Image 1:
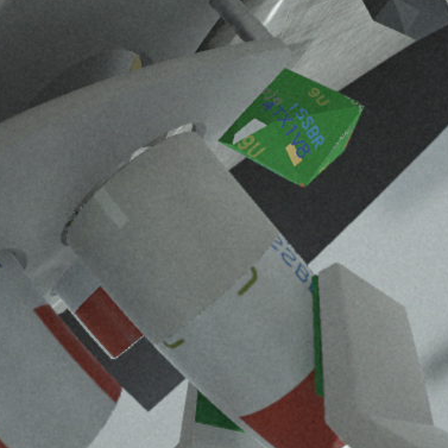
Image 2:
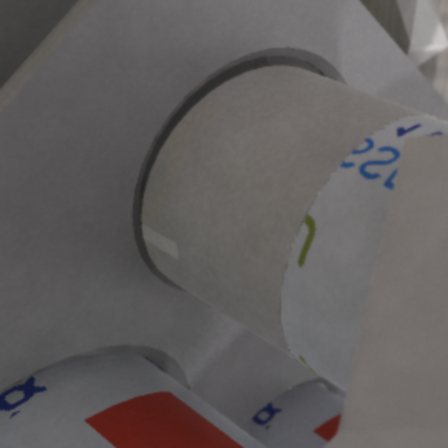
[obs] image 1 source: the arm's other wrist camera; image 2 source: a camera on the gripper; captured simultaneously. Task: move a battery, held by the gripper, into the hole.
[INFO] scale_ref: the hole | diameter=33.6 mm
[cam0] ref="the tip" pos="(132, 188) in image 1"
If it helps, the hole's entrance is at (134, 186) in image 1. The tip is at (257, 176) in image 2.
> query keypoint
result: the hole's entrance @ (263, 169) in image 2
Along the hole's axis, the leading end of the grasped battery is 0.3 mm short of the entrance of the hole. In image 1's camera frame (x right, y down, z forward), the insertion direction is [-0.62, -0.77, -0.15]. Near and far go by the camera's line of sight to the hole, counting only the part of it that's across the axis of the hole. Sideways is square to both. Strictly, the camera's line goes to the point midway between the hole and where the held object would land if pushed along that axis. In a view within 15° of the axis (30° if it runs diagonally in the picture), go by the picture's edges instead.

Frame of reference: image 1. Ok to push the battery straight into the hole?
No. Shift the battery 1 mm right and 1 mm away from the camera. Then push it straight in.
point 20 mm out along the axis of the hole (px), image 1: (198, 264)
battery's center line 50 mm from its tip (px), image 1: (296, 373)
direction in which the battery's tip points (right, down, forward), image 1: [-0.63, -0.76, -0.15]
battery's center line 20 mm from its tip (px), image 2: (362, 226)
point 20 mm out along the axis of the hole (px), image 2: (367, 219)
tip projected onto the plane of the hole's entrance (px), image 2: (256, 175)
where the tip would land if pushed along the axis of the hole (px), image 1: (131, 187)

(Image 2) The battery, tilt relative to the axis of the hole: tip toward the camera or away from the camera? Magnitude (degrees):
away, 1°

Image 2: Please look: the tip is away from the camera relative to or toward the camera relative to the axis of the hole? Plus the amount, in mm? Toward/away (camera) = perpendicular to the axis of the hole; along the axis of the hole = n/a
toward, 1 mm

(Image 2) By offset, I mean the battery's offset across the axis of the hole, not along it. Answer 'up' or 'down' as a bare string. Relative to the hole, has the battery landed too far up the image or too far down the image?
down

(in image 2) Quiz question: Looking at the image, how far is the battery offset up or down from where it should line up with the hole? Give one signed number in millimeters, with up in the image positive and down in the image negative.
-1 mm
